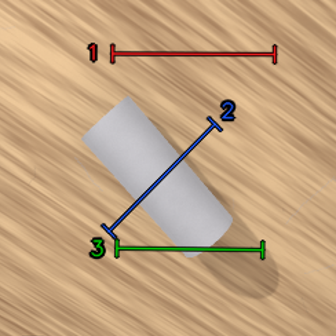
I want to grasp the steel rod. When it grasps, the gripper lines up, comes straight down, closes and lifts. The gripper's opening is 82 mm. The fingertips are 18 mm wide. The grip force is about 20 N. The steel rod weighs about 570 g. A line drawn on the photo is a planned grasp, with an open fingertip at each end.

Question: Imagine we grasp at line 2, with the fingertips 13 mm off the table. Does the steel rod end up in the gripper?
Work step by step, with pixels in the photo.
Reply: Open fingertips: (108, 231) and (214, 124)
Way in: clear.
The fingers overlap it by 21 mm from their tips.
Width at the pads: 34 mm
Once gripped, the pads press on it about 5° from head-on.
Weight: about 570 g
Center of mass: (158, 179), 1 mm horizontally from the middle of where it's gripped
The pads can hold that.
Answer: Yes.
